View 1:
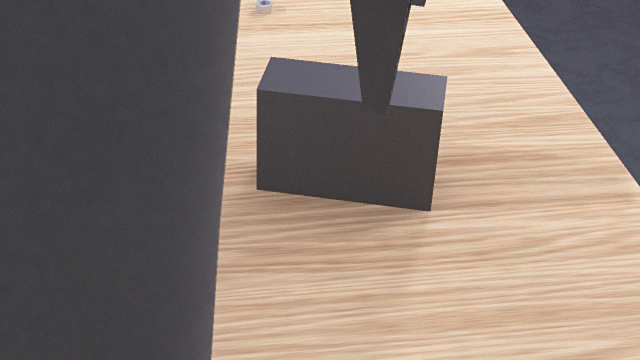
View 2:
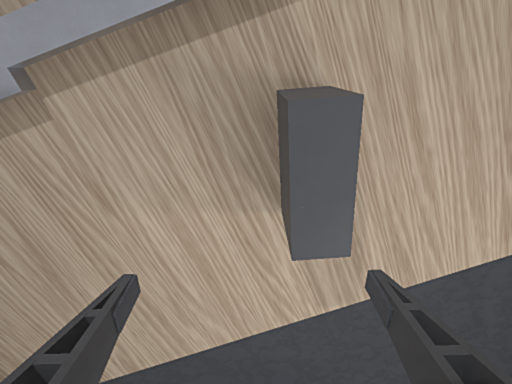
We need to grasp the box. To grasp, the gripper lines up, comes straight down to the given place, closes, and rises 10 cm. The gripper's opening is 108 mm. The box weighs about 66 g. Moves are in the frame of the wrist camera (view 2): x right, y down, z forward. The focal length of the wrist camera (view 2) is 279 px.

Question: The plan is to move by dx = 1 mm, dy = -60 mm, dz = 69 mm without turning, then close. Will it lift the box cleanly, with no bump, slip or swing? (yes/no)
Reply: no
